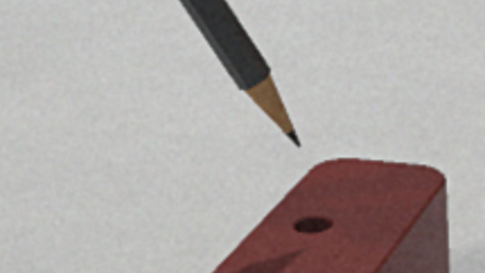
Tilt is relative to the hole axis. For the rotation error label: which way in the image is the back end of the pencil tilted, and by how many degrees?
Left, 27°
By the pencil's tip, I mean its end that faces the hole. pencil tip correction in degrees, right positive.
-27
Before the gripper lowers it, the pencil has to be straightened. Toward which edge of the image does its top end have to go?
Right
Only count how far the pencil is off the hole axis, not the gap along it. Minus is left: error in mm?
-1.7 mm
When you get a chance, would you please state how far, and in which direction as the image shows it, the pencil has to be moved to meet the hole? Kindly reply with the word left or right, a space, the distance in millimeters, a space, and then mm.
right 1.7 mm
